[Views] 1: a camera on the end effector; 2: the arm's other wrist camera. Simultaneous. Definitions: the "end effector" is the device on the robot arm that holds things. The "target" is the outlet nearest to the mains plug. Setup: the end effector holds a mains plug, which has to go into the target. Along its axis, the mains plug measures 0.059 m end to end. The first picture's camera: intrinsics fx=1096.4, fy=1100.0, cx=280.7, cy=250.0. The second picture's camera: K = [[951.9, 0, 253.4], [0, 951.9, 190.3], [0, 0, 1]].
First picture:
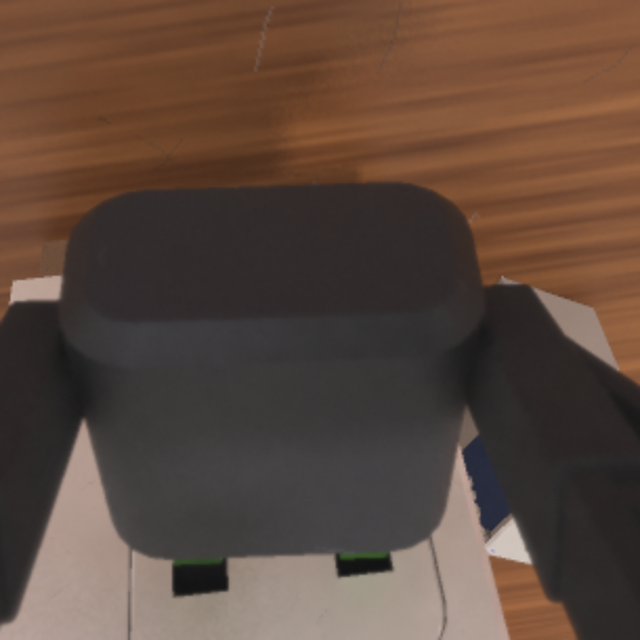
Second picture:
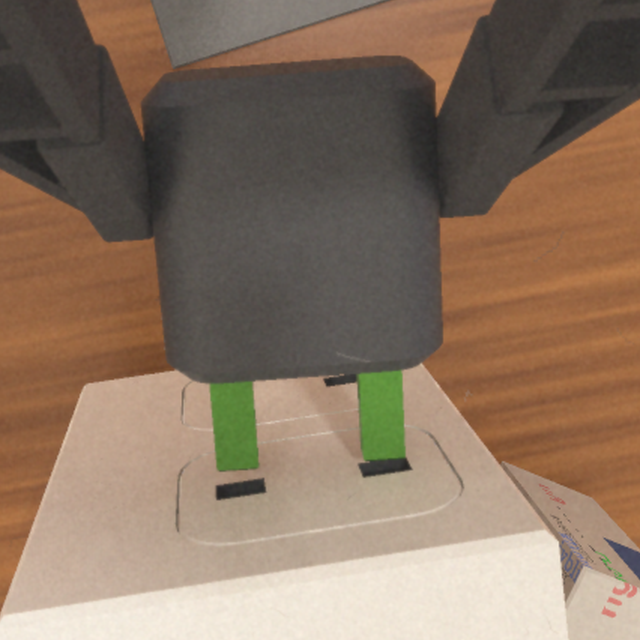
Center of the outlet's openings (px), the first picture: [281, 566]
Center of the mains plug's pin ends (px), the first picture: [280, 548]
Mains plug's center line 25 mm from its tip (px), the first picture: [276, 447]
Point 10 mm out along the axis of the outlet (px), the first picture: [275, 524]
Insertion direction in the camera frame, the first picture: [0.08, 0.73, 0.68]
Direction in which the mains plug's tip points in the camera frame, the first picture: [0.02, 0.67, 0.74]
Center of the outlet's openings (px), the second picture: [312, 477]
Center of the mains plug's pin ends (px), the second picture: [310, 460]
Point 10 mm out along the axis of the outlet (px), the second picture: [304, 414]
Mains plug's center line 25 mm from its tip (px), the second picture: [300, 304]
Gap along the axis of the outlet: 2 mm
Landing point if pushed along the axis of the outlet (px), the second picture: [312, 473]
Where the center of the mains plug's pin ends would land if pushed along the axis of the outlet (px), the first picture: [281, 557]

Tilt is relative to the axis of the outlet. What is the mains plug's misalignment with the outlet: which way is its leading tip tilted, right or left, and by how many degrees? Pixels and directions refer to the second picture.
Left, 4 degrees

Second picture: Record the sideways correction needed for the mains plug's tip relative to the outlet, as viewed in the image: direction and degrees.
Right, 4°

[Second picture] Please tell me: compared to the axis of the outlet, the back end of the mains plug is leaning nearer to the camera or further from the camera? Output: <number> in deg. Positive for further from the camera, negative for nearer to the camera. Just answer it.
-5

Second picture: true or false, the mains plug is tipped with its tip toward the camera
false

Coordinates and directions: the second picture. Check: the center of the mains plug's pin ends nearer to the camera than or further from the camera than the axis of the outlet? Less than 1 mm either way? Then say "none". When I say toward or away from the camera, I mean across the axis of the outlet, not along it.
Further

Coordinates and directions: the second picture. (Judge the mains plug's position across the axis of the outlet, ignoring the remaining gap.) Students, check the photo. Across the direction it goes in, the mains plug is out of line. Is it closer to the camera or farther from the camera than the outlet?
Farther

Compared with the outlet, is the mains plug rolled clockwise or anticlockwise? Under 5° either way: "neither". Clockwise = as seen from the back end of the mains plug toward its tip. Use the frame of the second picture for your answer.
neither

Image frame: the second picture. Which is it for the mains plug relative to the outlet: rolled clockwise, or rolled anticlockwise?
Clockwise
